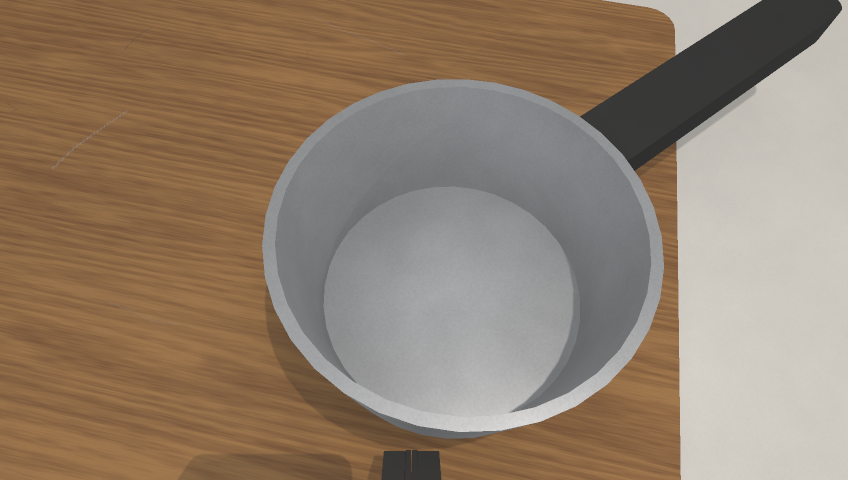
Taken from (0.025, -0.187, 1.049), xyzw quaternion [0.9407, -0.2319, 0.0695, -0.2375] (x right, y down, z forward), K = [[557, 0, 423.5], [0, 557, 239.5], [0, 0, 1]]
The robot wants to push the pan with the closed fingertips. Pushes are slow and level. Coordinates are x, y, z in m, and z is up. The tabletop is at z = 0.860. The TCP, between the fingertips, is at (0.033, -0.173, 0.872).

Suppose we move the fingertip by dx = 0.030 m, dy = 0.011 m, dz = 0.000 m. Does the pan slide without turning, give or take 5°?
No

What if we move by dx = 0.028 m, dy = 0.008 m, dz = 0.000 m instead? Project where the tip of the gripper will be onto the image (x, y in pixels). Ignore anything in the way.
(480, 409)

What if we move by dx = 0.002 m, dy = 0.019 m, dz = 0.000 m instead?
(389, 417)

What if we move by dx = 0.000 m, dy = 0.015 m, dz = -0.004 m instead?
(389, 434)
